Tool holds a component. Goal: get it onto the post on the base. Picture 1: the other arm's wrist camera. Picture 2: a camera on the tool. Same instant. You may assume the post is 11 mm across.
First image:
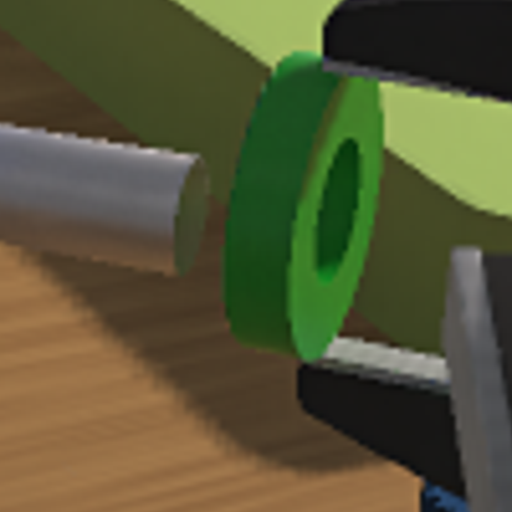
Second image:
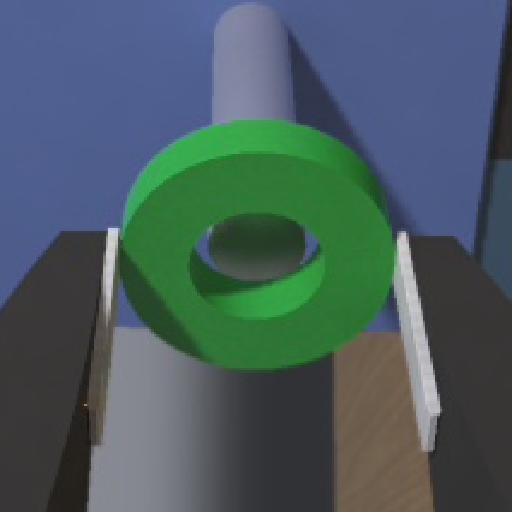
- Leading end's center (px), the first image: (272, 198)
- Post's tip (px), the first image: (191, 216)
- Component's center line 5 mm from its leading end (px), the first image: (324, 208)
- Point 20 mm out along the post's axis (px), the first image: (405, 252)
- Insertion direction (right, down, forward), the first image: [-0.94, -0.15, 0.32]
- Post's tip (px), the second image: (256, 245)
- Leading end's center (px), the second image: (255, 229)
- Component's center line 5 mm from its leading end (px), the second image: (256, 258)
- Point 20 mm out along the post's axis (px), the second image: (260, 362)
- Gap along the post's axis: 6 mm
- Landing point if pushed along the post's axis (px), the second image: (254, 199)
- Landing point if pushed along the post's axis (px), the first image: (211, 188)
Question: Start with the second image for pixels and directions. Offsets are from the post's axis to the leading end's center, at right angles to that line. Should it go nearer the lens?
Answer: No
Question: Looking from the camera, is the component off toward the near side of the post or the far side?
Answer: Near side
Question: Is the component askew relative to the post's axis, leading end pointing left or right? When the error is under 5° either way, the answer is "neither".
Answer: neither
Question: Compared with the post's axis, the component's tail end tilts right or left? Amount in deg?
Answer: 0°
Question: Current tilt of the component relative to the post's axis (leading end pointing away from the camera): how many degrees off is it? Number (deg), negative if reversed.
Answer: -3
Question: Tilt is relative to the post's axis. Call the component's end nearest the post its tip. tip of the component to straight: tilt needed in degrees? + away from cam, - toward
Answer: +3°
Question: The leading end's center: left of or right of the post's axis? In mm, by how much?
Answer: 0 mm
